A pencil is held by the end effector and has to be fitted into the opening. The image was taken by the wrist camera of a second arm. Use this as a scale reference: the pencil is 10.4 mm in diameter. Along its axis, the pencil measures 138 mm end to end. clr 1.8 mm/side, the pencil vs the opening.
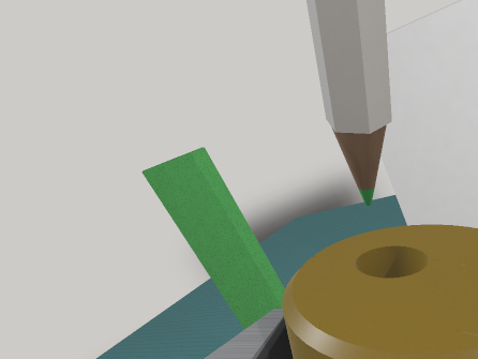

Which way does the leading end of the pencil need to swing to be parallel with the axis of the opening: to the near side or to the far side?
Near side

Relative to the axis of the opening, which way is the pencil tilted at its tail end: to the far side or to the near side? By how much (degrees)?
Near side, 14°

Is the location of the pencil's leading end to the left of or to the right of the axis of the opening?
Left

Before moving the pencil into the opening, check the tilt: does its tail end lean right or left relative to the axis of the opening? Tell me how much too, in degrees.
Left, 1°

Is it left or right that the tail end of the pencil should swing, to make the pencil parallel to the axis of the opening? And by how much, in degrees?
Right, 1°
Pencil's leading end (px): (368, 204)
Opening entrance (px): (392, 260)
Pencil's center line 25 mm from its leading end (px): (350, 49)
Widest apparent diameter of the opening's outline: 73 px
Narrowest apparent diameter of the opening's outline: 32 px
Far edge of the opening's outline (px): (390, 246)
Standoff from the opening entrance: 11 mm
